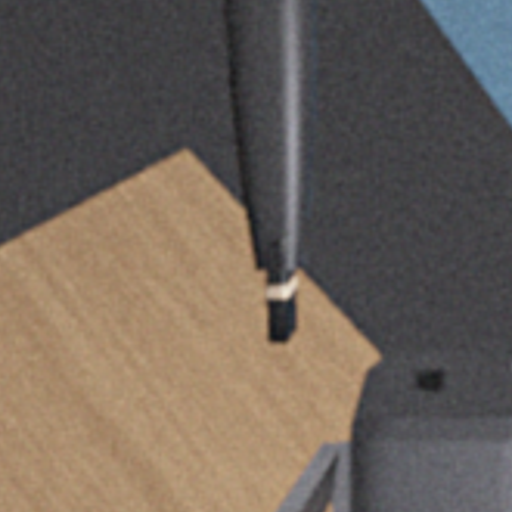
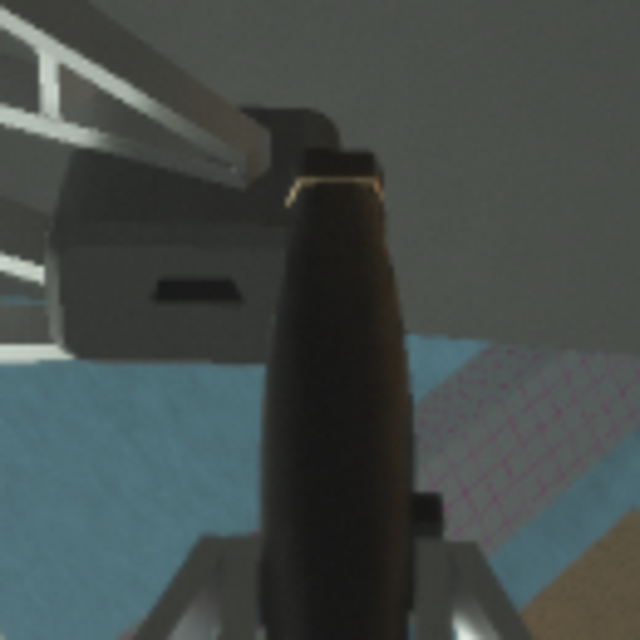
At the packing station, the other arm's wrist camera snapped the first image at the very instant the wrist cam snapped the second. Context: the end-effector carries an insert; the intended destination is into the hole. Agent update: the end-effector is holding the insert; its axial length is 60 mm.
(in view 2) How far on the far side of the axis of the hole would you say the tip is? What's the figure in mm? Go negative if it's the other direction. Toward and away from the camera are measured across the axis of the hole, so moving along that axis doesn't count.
-14.4
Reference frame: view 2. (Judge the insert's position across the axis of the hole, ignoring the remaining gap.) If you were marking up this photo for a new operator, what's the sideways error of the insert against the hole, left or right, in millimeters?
Right, 10.1 mm
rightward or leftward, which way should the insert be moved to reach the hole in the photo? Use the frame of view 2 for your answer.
leftward
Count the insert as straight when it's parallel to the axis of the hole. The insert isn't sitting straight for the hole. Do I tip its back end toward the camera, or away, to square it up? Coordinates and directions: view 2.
Away
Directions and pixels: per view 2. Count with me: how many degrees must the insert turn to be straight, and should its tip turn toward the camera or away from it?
2 degrees, toward the camera.
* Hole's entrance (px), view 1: [428, 379]
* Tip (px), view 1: [282, 337]
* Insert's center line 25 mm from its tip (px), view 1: [273, 65]
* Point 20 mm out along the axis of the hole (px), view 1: [429, 138]
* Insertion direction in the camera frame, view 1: [-0.01, 1.00, 0.06]
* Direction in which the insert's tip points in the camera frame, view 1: [0.03, 1.00, 0.05]
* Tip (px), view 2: [337, 159]
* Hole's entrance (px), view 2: [197, 291]
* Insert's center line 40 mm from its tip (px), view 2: [337, 517]
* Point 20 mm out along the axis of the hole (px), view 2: [175, 461]
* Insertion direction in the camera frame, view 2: [0.01, -0.51, 0.86]
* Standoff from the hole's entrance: 1.0 mm
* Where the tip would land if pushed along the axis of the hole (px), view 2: [337, 152]
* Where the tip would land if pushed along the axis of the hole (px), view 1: [282, 348]
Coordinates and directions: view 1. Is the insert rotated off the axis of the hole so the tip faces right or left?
Right
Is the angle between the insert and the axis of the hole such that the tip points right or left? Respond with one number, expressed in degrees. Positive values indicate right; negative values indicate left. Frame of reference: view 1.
2
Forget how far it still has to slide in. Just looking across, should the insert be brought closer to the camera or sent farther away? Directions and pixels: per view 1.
closer
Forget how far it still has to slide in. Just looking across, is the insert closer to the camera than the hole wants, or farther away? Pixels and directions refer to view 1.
farther away
